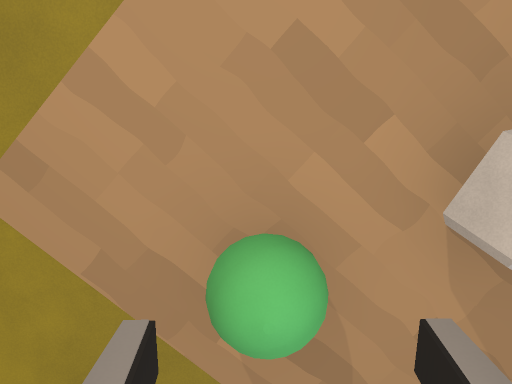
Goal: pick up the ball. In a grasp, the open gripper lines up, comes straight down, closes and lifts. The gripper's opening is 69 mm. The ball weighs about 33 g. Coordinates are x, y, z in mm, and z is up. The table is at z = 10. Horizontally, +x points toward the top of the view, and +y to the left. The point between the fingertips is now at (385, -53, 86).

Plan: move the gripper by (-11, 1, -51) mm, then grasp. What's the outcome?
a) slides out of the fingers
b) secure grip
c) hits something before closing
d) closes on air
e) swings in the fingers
b
